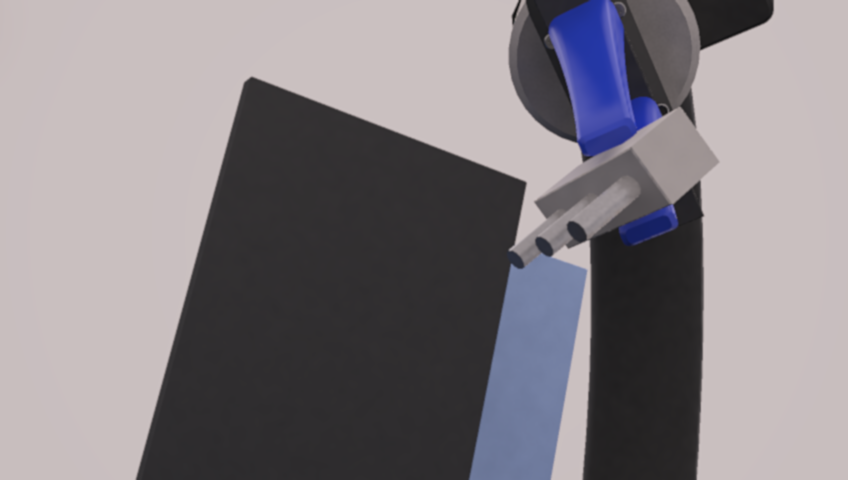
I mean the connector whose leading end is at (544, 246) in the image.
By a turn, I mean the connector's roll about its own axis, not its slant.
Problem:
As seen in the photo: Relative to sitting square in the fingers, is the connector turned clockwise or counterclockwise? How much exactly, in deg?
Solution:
counterclockwise, 16.3°

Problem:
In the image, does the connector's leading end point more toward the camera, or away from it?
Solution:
toward

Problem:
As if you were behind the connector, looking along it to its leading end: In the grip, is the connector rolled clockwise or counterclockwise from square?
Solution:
clockwise
